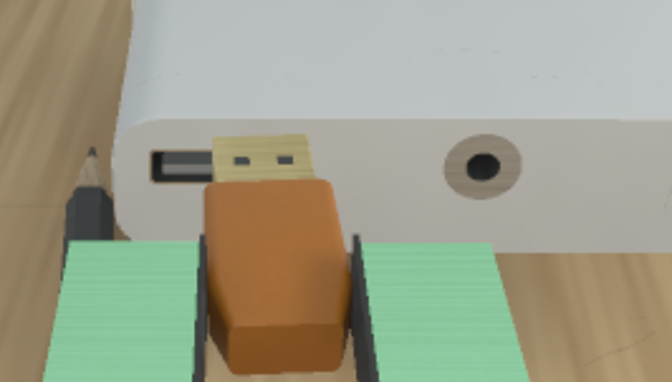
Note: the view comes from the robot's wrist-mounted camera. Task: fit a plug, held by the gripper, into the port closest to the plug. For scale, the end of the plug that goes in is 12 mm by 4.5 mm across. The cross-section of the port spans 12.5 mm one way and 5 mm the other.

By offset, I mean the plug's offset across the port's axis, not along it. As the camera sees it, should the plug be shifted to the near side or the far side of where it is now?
the far side

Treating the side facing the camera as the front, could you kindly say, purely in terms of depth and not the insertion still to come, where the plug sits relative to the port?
In front of it

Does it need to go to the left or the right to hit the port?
left

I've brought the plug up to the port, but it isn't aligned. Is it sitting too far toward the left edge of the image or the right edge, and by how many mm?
The right edge, 8.1 mm

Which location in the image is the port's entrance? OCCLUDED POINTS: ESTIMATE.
(197, 166)

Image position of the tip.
(259, 149)

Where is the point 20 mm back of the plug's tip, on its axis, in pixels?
(272, 251)

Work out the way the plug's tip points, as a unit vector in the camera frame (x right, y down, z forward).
[-0.05, -0.42, 0.91]

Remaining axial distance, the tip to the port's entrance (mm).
7.8 mm

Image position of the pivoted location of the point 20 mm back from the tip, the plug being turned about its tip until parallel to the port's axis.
(262, 251)

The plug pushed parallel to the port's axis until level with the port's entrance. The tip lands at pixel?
(259, 115)
